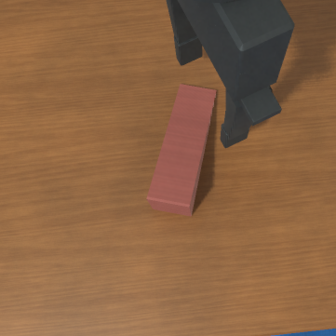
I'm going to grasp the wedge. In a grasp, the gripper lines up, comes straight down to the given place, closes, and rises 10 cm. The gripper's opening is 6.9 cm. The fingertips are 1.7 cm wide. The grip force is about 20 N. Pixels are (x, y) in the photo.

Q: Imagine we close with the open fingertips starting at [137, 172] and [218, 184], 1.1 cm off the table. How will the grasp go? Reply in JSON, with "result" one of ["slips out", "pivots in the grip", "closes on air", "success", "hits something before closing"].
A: {"result": "success"}
